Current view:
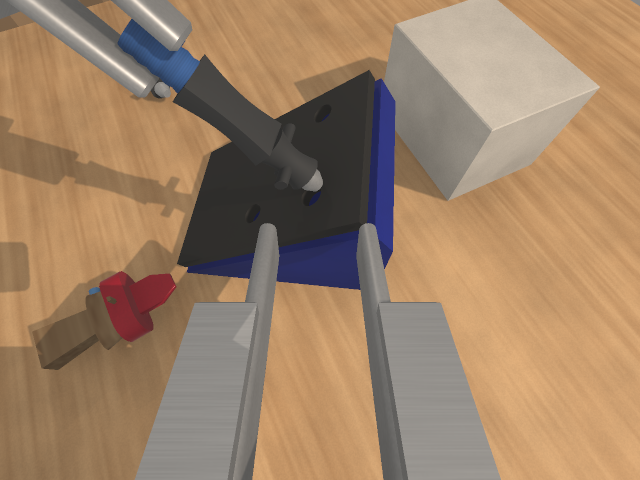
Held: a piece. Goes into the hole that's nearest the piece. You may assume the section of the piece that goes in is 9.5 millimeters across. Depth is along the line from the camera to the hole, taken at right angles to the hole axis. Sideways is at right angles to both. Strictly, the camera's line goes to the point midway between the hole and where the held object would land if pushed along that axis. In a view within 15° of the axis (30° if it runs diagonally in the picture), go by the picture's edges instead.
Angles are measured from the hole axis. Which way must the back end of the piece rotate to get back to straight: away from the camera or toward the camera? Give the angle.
Toward the camera, 11°
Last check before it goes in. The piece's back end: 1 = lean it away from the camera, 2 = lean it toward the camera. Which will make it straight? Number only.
2
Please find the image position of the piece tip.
(318, 185)
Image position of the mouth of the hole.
(310, 195)
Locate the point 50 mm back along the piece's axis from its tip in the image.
(214, 99)
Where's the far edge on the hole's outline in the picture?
(305, 190)
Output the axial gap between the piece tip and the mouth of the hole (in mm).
1 mm
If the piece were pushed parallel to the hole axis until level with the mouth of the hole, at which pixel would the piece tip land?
(319, 186)
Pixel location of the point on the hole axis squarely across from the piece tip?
(310, 194)
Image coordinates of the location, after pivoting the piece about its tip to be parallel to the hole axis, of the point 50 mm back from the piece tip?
(222, 101)
